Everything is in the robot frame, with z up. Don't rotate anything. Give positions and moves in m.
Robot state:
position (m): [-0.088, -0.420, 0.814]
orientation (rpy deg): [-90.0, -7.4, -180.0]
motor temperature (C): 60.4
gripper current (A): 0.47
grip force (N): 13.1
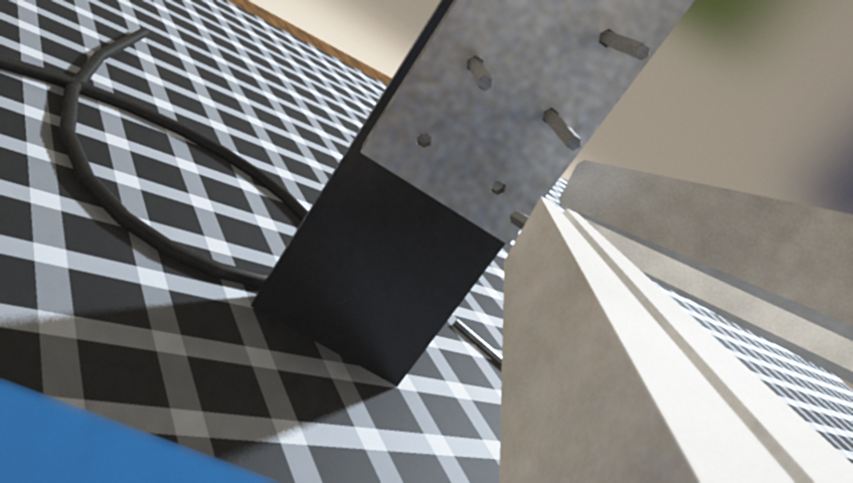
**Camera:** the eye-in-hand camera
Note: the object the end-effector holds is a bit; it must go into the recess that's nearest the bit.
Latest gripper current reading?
0.47 A
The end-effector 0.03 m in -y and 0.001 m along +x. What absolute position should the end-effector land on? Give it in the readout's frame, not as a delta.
[-0.087, -0.450, 0.814]
